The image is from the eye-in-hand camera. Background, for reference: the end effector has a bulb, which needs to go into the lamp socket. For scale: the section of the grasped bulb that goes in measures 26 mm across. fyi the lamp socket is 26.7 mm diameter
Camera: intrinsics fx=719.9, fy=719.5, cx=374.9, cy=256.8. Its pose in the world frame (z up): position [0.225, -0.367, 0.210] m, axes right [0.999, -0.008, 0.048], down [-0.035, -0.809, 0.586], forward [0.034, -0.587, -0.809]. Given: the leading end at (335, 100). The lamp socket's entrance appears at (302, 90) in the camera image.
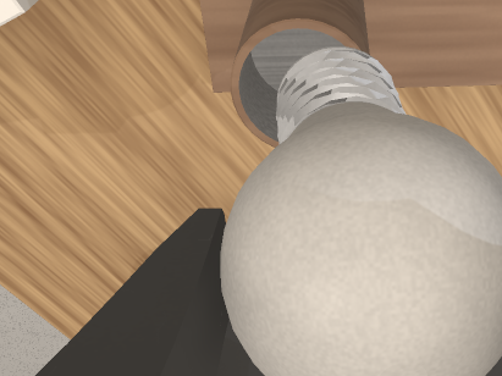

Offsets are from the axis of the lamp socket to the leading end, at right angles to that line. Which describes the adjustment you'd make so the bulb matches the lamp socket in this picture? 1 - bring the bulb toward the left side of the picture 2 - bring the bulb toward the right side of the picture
1
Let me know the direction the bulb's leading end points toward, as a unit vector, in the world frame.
[-0.10, 0.06, -0.99]
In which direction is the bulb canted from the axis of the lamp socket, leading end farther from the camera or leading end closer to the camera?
closer
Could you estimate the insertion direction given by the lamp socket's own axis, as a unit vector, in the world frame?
[0.00, 0.00, -1.00]
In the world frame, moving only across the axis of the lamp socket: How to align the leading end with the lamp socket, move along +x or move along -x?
-x
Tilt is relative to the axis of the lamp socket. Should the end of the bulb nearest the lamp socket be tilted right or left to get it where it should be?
right
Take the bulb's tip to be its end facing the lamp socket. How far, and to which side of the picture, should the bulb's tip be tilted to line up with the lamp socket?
6° to the right
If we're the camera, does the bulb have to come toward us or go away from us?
toward us
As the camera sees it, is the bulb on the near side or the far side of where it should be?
the far side
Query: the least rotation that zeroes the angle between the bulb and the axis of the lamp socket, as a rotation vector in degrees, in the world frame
[-4, -6, 0]
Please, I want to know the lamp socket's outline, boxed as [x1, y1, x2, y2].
[238, 28, 364, 146]
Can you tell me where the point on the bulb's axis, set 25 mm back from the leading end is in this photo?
(350, 162)
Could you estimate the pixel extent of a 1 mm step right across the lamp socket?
4.7
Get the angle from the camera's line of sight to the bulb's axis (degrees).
28
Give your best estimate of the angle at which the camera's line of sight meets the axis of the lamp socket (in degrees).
23
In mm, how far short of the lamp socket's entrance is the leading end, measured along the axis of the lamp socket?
1.6 mm
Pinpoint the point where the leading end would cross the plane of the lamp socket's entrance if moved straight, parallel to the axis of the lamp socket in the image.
(335, 97)
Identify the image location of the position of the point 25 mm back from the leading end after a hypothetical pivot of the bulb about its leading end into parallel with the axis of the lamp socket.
(336, 156)
